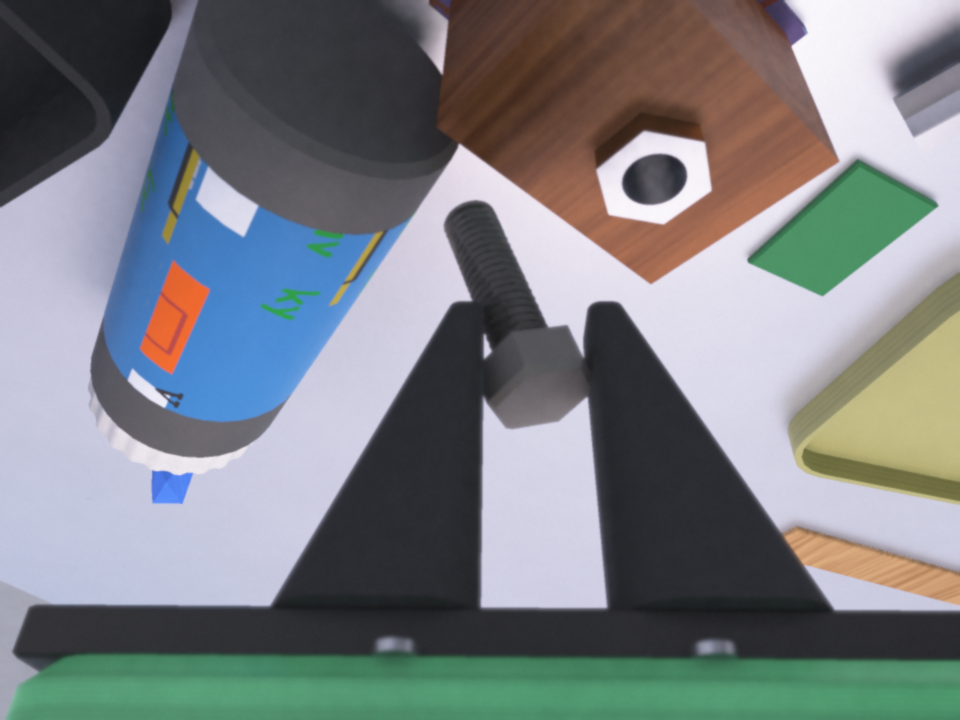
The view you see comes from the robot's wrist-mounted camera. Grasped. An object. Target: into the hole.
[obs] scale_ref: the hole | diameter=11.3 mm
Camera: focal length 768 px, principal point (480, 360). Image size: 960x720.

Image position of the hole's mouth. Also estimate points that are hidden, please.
(654, 180)
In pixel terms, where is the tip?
(469, 220)
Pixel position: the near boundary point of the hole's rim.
(656, 153)
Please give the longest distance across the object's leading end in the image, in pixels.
53
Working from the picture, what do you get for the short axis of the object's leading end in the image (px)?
38
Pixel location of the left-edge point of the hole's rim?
(621, 182)
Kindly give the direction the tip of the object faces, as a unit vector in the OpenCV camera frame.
[-0.29, -0.76, 0.58]
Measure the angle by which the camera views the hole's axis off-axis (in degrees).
40
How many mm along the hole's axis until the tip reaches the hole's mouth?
3 mm
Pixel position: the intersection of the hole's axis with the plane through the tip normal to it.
(656, 190)
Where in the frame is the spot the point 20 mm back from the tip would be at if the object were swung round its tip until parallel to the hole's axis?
(464, 302)
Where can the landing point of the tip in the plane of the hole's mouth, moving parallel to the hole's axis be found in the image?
(469, 210)
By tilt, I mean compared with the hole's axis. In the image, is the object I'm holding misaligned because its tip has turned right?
No
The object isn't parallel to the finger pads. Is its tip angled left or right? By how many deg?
17° left
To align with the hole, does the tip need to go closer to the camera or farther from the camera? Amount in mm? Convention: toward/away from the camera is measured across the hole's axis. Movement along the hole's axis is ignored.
4 mm closer
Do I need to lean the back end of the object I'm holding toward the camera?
Yes.
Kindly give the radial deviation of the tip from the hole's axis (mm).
33
